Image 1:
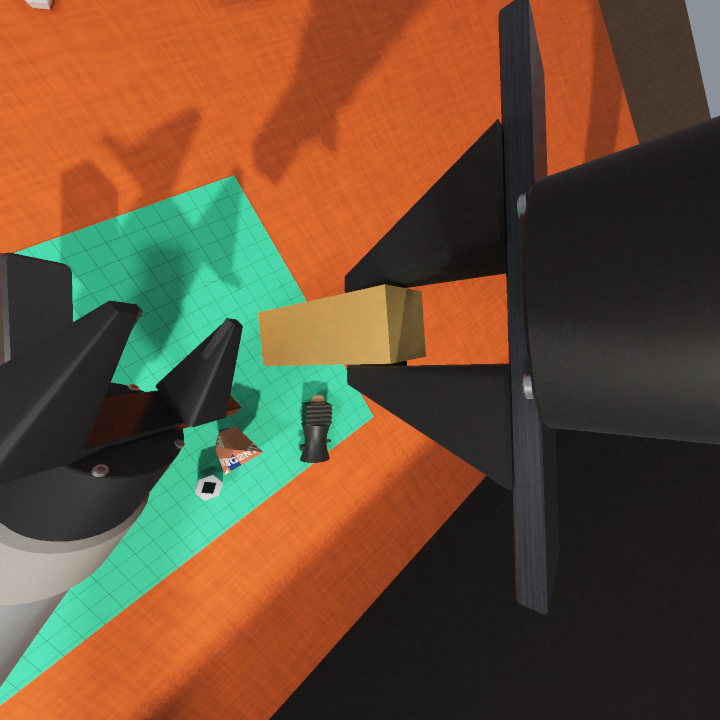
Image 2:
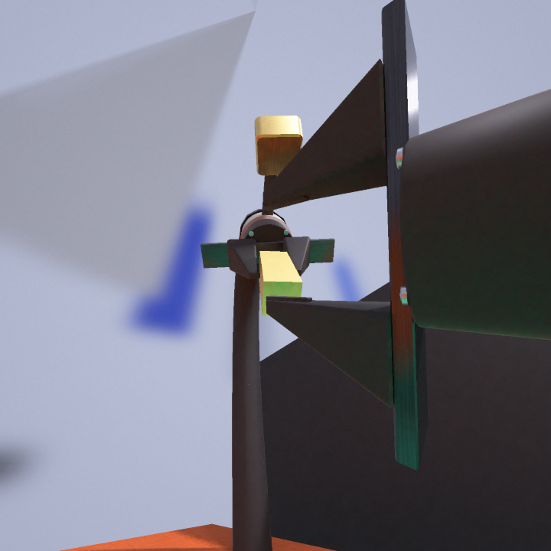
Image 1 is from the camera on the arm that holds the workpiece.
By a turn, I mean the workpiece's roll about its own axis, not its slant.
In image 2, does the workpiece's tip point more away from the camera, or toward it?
toward
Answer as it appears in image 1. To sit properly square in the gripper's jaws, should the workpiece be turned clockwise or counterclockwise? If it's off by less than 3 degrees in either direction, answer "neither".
clockwise
